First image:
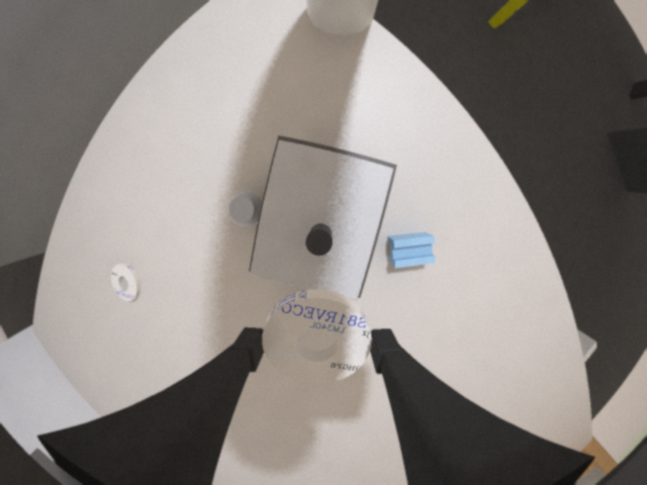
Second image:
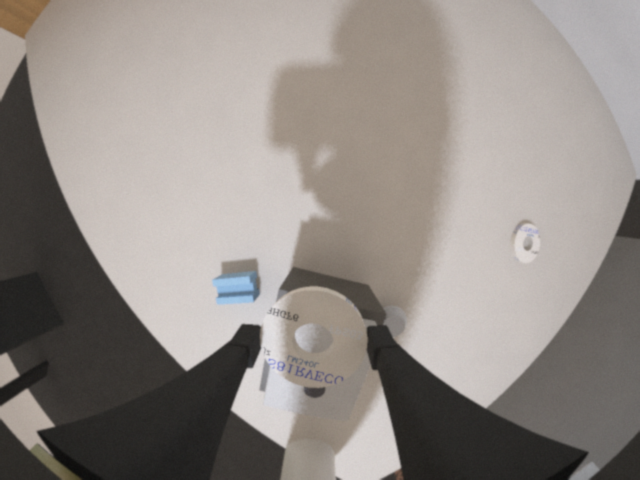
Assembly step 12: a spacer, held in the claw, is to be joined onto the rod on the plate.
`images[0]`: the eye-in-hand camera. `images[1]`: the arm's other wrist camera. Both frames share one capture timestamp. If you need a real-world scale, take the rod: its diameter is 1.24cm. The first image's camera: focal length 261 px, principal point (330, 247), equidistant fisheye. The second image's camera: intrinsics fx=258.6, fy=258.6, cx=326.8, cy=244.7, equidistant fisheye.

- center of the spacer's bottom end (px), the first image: (316, 335)
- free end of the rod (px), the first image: (319, 242)
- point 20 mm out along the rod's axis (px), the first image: (317, 252)
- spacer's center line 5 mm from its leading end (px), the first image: (316, 341)
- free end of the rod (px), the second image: (314, 390)
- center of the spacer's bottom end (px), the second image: (314, 335)
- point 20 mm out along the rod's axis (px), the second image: (313, 412)
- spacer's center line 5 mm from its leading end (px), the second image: (313, 339)
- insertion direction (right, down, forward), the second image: [-0.01, -0.11, 0.99]
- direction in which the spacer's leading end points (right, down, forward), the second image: [0.03, -0.03, 1.00]
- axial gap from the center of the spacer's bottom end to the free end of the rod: 10.7 mm
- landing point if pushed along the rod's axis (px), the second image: (315, 326)
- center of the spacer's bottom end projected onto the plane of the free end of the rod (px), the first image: (317, 324)

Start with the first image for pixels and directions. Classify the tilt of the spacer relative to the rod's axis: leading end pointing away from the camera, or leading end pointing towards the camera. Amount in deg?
towards, 4.5°

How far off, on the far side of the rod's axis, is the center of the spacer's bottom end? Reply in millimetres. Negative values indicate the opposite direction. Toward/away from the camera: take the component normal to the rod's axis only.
41.3

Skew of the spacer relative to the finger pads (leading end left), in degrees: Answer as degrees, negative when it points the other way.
2.3
